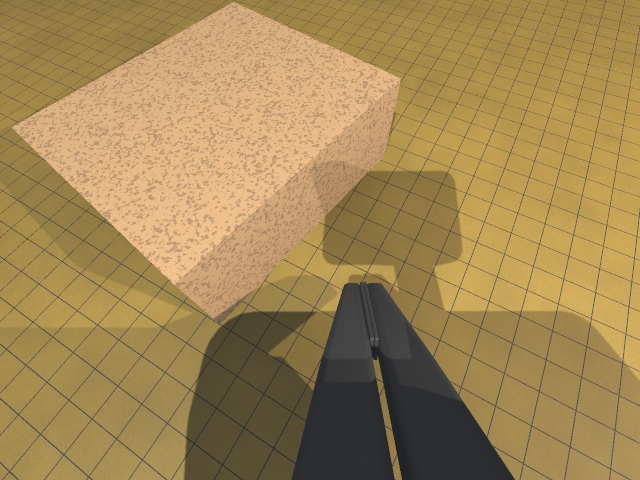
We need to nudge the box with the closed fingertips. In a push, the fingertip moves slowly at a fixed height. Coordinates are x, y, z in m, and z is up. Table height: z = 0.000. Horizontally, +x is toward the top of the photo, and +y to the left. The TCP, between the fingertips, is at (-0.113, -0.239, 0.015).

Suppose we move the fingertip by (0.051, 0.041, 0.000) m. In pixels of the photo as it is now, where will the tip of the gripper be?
(268, 187)

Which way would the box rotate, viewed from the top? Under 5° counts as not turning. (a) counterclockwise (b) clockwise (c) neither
c
